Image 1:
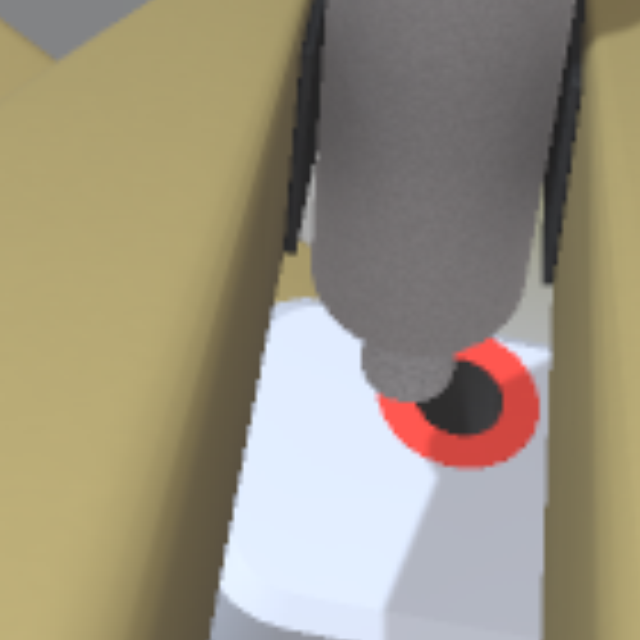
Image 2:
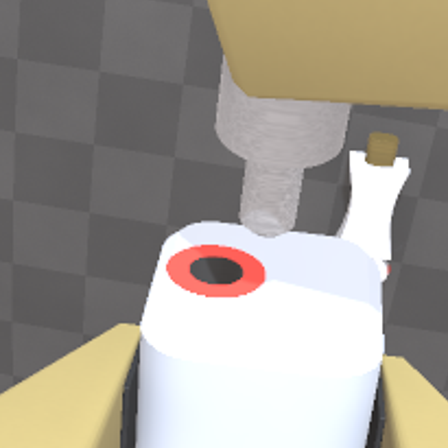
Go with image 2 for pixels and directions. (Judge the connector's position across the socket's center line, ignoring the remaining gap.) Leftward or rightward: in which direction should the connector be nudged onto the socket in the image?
Leftward
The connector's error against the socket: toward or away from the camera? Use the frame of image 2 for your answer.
Toward
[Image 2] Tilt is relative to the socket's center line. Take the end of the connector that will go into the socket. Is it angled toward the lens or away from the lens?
Away from the lens
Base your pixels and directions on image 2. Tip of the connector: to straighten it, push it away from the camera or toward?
Toward
